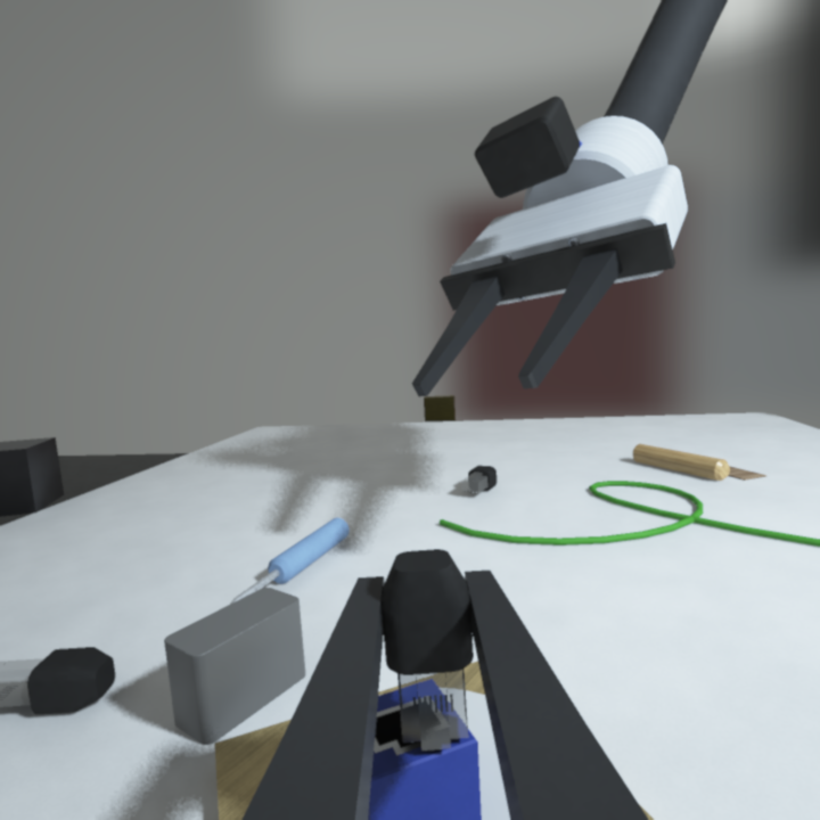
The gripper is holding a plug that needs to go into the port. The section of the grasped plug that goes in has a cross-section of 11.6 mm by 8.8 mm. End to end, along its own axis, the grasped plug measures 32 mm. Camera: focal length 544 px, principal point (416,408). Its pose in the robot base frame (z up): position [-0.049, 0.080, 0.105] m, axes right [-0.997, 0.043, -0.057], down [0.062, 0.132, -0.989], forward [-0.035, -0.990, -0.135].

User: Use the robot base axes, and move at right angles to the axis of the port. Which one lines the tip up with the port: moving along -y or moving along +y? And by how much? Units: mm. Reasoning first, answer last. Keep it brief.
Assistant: Move right ≈ -5.7 mm, along [-1.00, 0.00, 0.00]
Move to the far side ≈ 3.7 mm, along [0.00, -1.00, 0.00]
y: -5.7 × 0.0 + 3.7 × -1.0 = -3.7 mm
So: 3.7 mm -y

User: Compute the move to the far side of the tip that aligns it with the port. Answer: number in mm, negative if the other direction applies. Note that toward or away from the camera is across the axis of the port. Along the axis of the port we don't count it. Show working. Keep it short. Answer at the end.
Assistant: Tip at (435,727), port at (404,722)
Gap along the axis ≈ 1.3 mm
Pushed straight in, it lands at (435,734)
Its miss has a component of 14.3 px to the near side
Scale that way ≈ 3.85 px/mm
Offset = 14.3 / 3.85 = 3.7 mm
So: 3.7

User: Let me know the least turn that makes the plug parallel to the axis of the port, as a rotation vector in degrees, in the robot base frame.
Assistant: [0, -1, 0]

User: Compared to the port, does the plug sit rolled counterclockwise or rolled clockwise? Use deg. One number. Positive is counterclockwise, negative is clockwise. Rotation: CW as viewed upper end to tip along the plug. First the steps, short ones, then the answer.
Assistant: Across its tip, its midline runs from (403,730) to (466,725)
Matched to the port, that would run from (405,738) to (463,717)
So it's rolled about 22° clockwise
So: -22

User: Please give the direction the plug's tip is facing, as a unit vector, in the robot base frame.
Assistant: [-0.02, 0.00, -1.00]

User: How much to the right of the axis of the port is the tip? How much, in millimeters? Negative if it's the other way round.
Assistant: 5.7

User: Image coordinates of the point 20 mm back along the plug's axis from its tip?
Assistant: (427,625)

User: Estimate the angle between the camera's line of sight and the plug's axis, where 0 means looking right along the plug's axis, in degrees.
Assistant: 52

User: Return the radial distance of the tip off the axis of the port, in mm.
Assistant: 6.8
